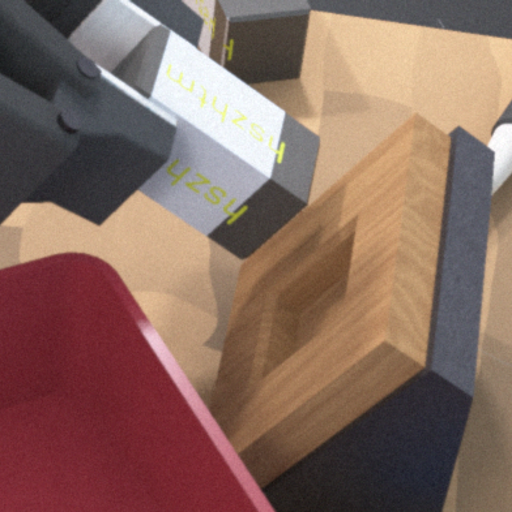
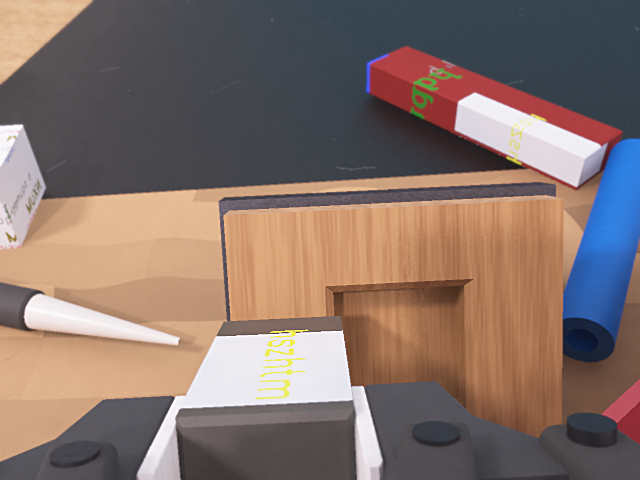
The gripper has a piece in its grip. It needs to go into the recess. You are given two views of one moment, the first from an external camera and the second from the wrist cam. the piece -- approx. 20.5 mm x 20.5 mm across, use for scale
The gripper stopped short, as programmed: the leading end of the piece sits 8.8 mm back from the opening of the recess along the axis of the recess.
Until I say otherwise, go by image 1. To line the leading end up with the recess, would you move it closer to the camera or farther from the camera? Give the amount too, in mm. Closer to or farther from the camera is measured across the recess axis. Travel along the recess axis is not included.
16.9 mm closer

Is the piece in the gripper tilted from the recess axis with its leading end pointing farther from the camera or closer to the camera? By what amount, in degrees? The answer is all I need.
1 degree closer
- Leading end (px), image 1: [284, 201]
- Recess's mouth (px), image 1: [303, 302]
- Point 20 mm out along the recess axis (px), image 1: [220, 247]
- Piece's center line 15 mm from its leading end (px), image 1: [224, 159]
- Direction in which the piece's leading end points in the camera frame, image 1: [0.80, 0.51, 0.30]
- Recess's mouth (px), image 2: [401, 354]
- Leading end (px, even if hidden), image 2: [285, 372]
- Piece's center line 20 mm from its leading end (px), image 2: [279, 420]
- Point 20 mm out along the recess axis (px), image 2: [419, 394]
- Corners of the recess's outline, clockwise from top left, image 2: [333, 294], [466, 287], [467, 413], [339, 420]
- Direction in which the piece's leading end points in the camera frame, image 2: [-0.01, -0.15, 0.99]
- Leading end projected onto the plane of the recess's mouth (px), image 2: [287, 356]
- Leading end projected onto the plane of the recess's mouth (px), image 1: [319, 224]

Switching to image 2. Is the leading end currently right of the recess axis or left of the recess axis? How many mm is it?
21.8 mm left

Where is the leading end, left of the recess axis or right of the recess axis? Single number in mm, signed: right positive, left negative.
-21.8
